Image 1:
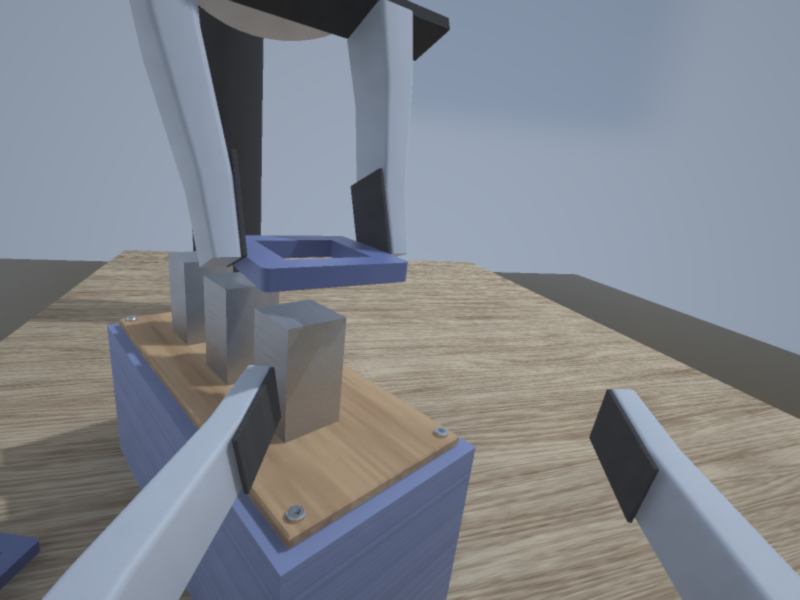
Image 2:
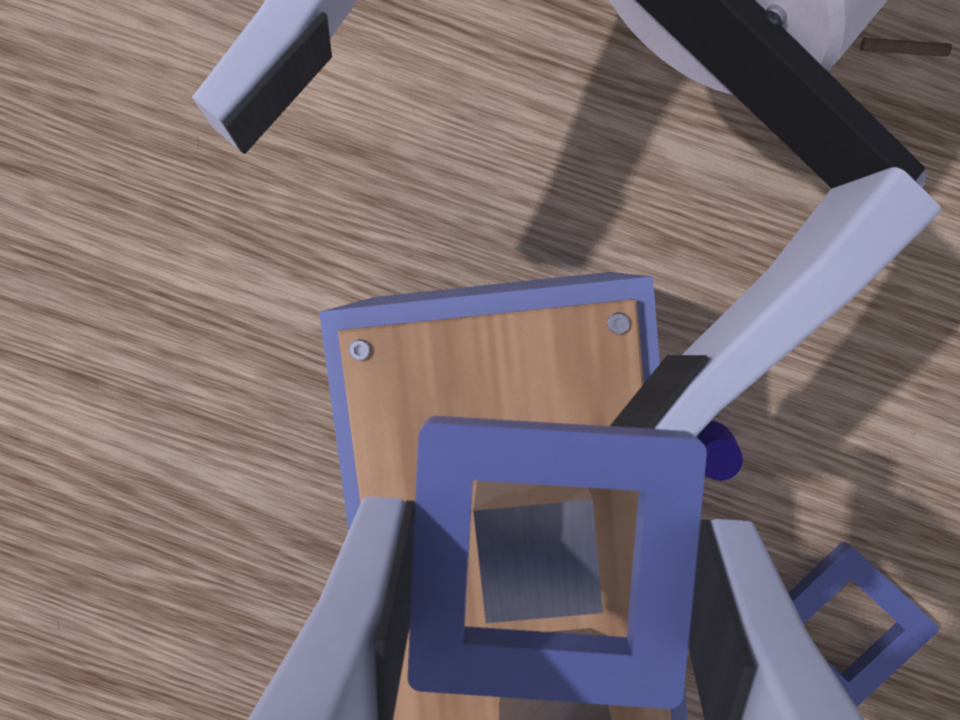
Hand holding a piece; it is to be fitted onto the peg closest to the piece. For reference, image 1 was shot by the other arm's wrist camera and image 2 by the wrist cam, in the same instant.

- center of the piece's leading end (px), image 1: (311, 267)
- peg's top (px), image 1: (300, 312)
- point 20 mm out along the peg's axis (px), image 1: (302, 261)
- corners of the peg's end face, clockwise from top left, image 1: (254, 307), (310, 299), (346, 317), (288, 329)
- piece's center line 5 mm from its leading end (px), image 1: (311, 253)
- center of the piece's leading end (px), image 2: (550, 554)
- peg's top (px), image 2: (538, 562)
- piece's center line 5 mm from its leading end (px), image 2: (552, 565)
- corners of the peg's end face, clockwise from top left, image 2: (473, 510), (592, 499), (603, 613), (485, 623)
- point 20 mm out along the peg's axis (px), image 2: (542, 604)
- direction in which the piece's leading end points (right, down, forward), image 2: [0.03, -0.13, 0.99]
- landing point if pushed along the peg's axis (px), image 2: (545, 517)
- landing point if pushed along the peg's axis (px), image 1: (308, 321)

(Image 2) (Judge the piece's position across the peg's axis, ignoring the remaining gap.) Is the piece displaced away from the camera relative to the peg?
No

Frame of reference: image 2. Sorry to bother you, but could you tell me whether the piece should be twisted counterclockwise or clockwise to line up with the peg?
Counterclockwise

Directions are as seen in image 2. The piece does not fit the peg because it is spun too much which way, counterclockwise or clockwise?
clockwise
